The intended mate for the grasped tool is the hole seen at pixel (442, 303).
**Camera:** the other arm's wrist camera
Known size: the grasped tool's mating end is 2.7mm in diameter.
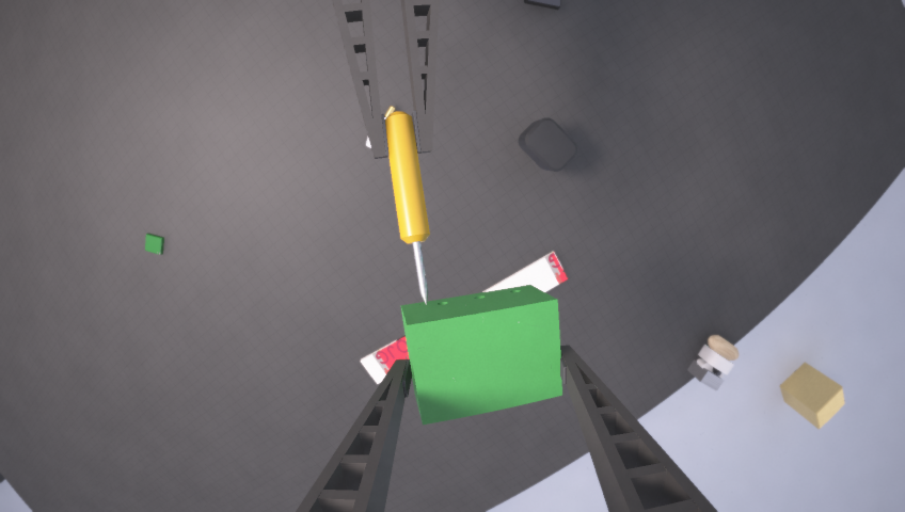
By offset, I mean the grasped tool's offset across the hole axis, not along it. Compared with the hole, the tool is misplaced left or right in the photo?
Left
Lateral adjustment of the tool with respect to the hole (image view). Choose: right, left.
Right
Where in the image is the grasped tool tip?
(426, 304)
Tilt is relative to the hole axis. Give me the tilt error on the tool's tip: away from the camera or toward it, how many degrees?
Toward the camera, 12°
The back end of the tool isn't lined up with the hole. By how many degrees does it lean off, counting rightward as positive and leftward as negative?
-2°
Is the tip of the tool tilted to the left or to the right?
The tip is tilted to the right.
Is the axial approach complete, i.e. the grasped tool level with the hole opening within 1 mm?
yes
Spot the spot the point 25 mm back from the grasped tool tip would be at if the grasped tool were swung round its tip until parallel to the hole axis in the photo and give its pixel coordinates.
(416, 230)
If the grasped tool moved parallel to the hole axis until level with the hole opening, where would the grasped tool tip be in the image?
(426, 305)
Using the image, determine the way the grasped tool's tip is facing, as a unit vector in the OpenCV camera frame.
[0.16, 0.99, -0.06]
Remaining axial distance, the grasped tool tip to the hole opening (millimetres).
0 mm
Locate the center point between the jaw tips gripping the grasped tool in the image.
(403, 154)
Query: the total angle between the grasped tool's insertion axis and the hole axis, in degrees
12
